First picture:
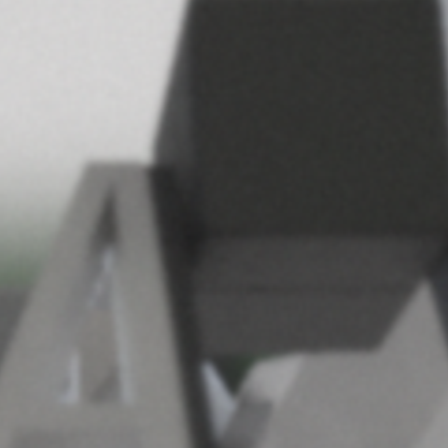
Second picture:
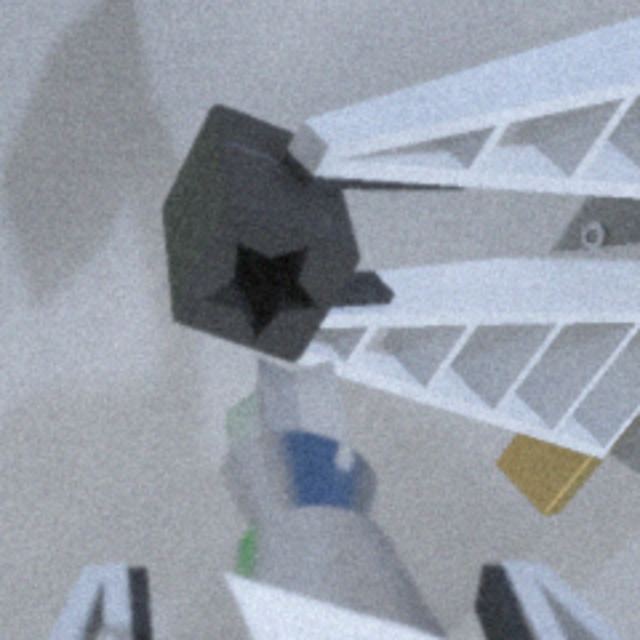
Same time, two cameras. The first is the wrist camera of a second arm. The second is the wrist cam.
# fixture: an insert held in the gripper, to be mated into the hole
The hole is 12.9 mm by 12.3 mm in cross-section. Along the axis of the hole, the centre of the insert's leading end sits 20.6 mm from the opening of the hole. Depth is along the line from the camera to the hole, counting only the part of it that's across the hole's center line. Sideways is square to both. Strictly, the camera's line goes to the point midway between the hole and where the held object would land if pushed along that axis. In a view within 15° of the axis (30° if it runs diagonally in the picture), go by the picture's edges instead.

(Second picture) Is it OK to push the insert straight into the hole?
Yes. It's lined up and straight, so guide it straight in.
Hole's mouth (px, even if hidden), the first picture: (265, 242)
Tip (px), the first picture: (229, 331)
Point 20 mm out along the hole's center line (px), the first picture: (230, 327)
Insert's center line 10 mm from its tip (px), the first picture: (214, 366)
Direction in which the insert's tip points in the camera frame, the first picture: [0.02, -0.32, -0.95]
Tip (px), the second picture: (286, 398)
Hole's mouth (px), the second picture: (265, 287)
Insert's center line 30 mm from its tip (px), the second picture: (321, 604)
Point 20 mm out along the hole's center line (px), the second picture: (284, 395)
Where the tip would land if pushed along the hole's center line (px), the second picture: (266, 287)
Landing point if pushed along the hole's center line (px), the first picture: (265, 244)
